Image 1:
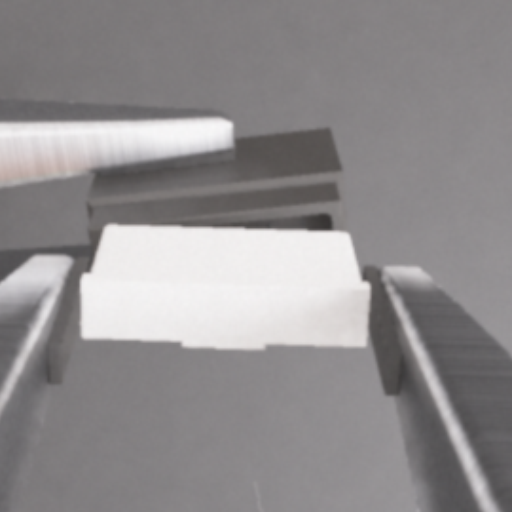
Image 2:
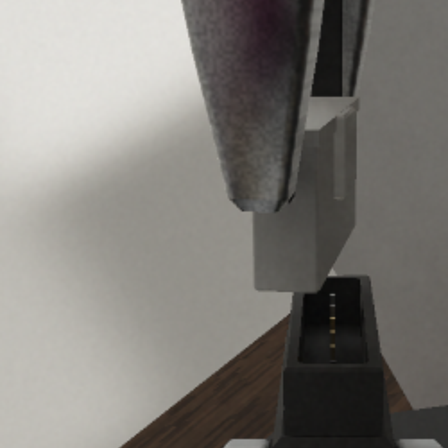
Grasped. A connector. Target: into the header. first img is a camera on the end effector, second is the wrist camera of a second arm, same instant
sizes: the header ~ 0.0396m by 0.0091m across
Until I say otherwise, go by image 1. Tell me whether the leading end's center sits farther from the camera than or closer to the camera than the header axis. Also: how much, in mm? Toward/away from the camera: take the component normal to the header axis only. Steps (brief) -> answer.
Image 1: leading end at (225, 253), header at (217, 249)
Image 2: leading end at (311, 254), header at (332, 314)
Let g be the gap along the axis, d the offset away from image 1's camera, and s the offset to the right in image 1
s ≈ 1.4 mm
In image 1 it looks 0.5 mm out along the axis: 0.41 g + 0.91 d - 0.01 s = 0.5
In image 2 it looks 8.8 mm out along the axis: 0.95 g - 0.05 d + 0.31 s = 8.8
Solving: g = 8.6 mm, d = -3.3 mm
Answer: 3.3 mm closer
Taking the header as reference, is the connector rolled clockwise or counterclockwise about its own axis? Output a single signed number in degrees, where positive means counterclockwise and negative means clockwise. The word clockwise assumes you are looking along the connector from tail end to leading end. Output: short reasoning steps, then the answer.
Across its leading end, its midline runs from (105, 249) to (347, 256)
Matched to the header, that would run from (106, 265) to (347, 240)
So it's rolled about 8° clockwise
Answer: -8
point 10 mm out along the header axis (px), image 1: (216, 275)
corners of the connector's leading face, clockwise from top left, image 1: (104, 224), (349, 232), (345, 280), (105, 273)
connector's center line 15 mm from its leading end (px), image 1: (224, 295)
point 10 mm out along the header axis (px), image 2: (332, 248)
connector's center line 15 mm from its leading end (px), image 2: (310, 150)
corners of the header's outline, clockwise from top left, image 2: (304, 277), (359, 277), (369, 363), (297, 363)
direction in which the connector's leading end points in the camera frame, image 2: [0.01, 0.95, 0.32]
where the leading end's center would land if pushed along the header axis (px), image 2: (311, 311)
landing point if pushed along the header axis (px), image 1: (226, 231)
